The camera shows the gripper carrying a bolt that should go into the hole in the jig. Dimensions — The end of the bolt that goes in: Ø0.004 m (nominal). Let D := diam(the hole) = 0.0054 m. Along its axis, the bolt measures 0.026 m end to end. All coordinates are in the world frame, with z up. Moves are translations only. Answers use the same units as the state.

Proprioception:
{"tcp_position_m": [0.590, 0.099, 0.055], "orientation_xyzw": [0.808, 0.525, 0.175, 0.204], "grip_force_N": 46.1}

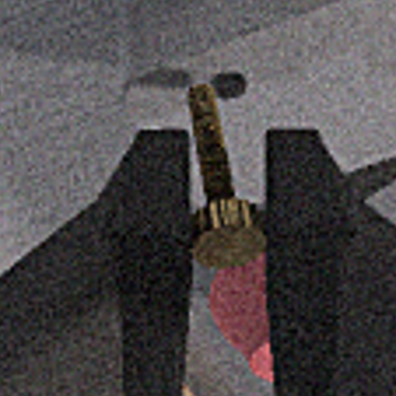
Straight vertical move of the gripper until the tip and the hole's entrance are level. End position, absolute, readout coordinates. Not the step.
[0.590, 0.099, 0.053]
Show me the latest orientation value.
[0.808, 0.525, 0.175, 0.204]
